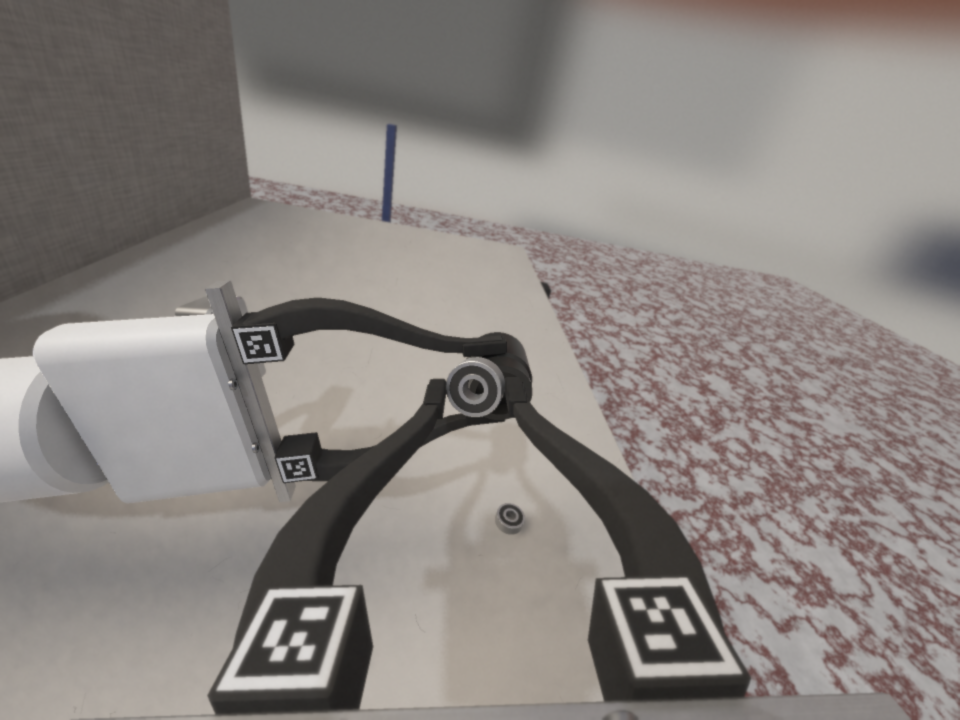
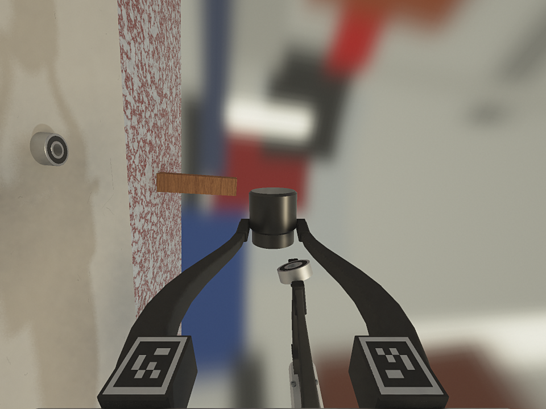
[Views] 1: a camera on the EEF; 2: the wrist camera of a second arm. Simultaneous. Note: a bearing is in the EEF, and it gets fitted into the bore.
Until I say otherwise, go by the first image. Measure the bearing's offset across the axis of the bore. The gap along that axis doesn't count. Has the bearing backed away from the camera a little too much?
No
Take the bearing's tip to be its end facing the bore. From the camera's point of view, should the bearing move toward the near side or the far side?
Toward the far side.
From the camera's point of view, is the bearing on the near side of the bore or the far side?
The near side.
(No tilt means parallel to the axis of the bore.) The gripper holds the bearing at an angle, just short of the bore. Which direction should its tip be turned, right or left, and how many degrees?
Left, 12 degrees
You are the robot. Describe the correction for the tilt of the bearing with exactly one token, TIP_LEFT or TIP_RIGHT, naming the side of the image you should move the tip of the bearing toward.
TIP_LEFT
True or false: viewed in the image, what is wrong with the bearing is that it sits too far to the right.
False
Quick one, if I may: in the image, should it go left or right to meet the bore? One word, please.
right
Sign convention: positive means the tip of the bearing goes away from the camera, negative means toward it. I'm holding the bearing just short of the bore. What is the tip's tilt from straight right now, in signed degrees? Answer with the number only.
17
